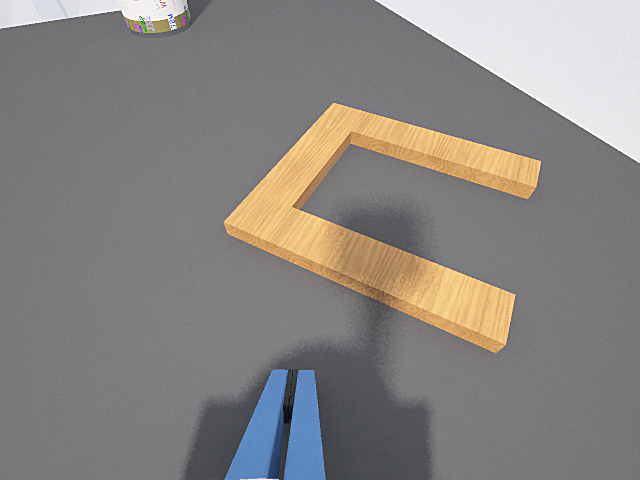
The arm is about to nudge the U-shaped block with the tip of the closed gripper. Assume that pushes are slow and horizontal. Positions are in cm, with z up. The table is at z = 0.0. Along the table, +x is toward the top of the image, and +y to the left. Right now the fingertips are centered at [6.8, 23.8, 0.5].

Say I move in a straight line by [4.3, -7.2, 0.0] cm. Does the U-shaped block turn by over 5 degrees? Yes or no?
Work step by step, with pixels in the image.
The push goes from [293, 376] to [443, 286].
In the image, it goes mostly right.
The center of mass is at [373, 188].
The push's line passes below the center of mass.
Pushing right, below the center of mass, turns it counterclockwise.
Answer: Yes

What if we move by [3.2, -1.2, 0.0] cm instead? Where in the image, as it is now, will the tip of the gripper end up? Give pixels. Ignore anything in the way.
[322, 307]

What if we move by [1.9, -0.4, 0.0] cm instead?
[303, 332]
